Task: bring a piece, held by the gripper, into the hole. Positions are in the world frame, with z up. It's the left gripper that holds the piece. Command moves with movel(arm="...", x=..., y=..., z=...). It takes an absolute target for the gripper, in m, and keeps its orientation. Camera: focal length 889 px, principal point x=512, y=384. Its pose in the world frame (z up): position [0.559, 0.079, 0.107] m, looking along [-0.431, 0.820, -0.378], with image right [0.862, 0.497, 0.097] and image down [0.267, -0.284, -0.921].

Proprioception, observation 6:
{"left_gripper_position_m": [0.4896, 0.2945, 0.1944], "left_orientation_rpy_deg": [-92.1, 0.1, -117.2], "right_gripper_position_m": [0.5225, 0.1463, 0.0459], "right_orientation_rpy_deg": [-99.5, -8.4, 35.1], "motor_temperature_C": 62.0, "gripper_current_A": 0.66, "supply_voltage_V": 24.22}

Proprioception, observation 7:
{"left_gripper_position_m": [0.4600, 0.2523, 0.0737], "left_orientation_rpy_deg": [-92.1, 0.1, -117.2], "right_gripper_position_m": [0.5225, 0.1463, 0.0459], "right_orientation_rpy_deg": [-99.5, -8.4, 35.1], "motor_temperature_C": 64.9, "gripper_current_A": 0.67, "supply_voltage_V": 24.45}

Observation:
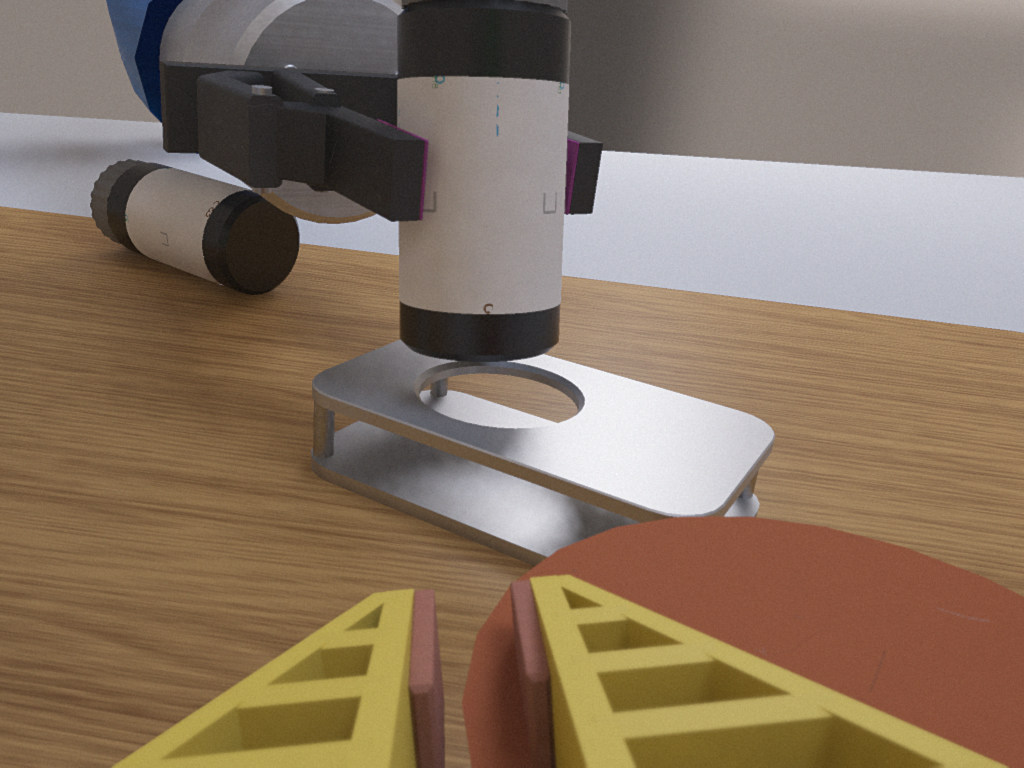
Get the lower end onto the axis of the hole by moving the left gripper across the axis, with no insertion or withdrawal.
movel(arm="left", x=0.4656, y=0.2545, z=0.0737)
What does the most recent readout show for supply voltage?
24.45 V
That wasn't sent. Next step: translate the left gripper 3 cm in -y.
movel(arm="left", x=0.4600, y=0.2223, z=0.0737)
